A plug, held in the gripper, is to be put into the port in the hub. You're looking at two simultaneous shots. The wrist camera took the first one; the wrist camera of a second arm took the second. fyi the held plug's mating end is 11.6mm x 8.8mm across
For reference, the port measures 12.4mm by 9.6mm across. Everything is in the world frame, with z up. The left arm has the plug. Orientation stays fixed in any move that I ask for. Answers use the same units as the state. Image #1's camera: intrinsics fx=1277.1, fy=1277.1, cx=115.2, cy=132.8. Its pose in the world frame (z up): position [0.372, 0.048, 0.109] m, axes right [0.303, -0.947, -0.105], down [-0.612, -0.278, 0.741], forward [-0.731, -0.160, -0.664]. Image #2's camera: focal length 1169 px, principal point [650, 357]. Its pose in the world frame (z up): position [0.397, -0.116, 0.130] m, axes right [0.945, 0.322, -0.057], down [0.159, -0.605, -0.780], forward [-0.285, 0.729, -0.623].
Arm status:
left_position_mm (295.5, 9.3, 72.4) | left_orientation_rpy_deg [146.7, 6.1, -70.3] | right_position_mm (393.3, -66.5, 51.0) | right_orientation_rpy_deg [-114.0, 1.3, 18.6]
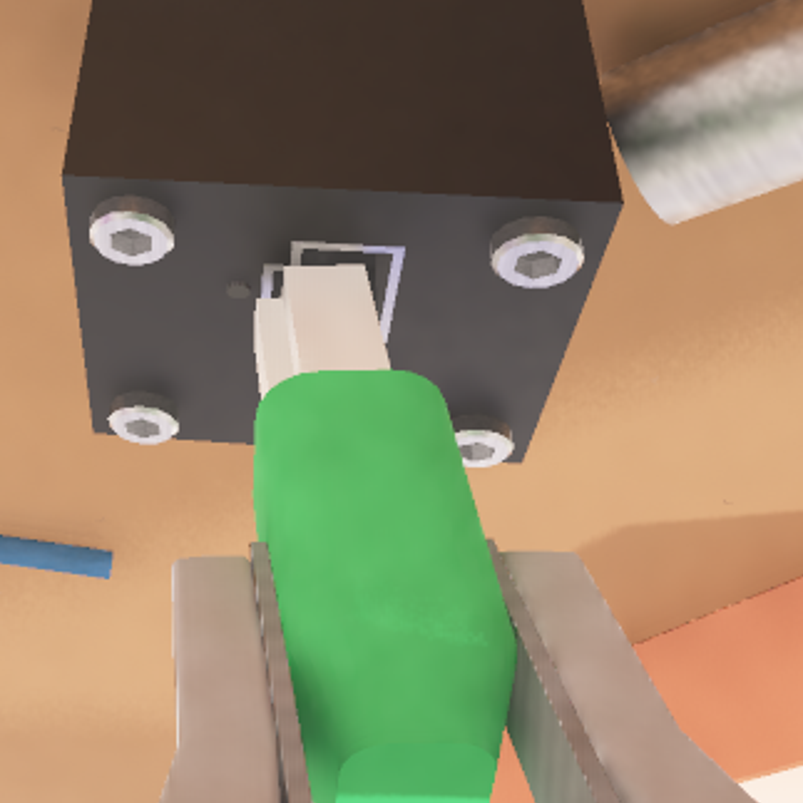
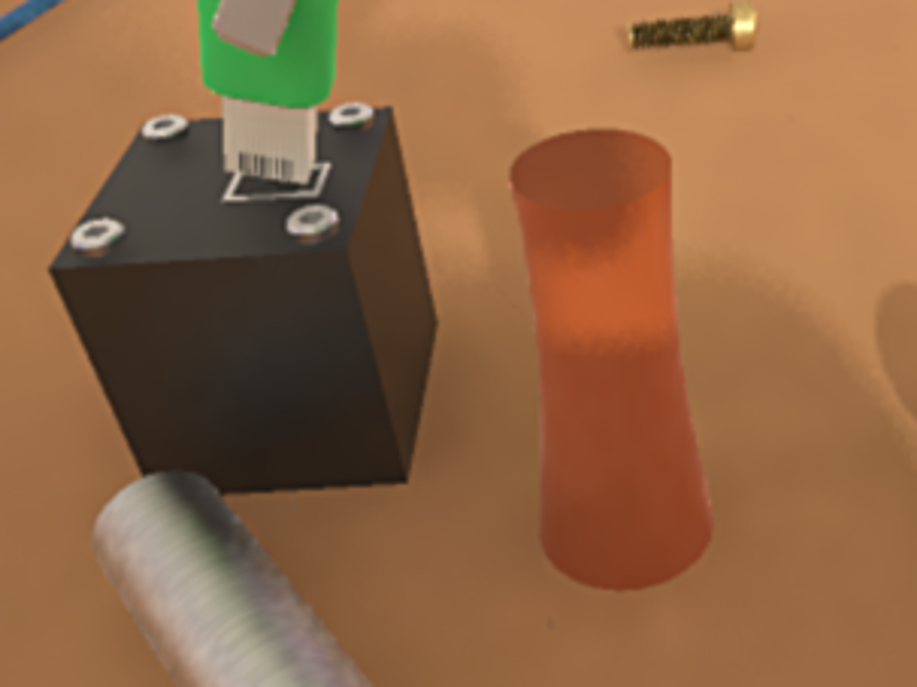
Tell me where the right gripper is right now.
(393.3, -66.5, 51.0)
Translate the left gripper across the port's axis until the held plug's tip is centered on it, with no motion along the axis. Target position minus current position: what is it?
(1.4, -1.3, 0.0)
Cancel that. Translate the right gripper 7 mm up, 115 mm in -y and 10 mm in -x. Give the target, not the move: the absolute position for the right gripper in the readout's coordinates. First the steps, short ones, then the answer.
Now at (393.3, -66.5, 51.0)
Move by (-10.0, -115.0, 7.0)
x: 393.3 - 10.0 = 383.3
y: -66.5 - 115.0 = -181.5
z: 51.0 + 7.0 = 58.0
So: (383.3, -181.5, 58.0)
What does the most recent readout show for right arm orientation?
[-114.0, 1.3, 18.6]
